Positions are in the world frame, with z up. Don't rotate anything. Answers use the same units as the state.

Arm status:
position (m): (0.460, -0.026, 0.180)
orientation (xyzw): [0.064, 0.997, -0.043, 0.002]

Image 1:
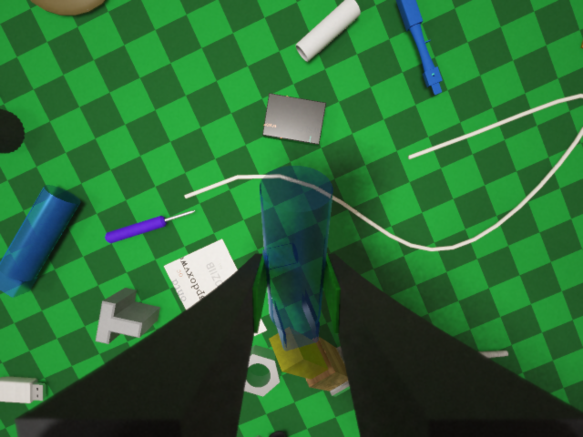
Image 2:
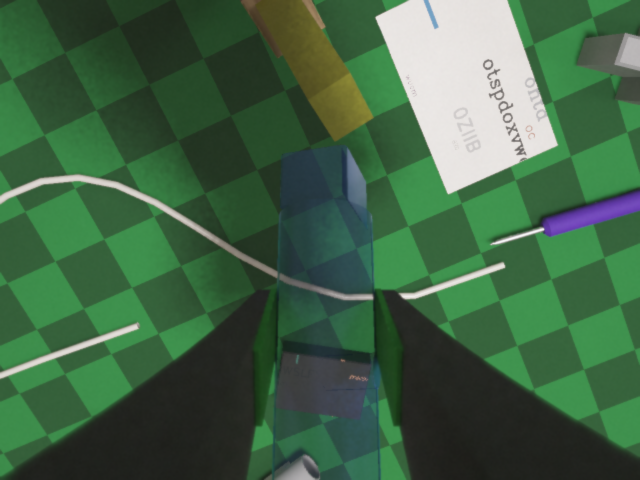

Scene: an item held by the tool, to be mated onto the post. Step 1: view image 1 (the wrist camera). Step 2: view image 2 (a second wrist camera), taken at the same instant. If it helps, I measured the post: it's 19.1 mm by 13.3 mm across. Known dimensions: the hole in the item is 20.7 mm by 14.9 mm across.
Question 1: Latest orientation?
[0.064, 0.997, -0.043, 0.002]
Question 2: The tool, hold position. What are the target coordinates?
(0.460, -0.026, 0.180)
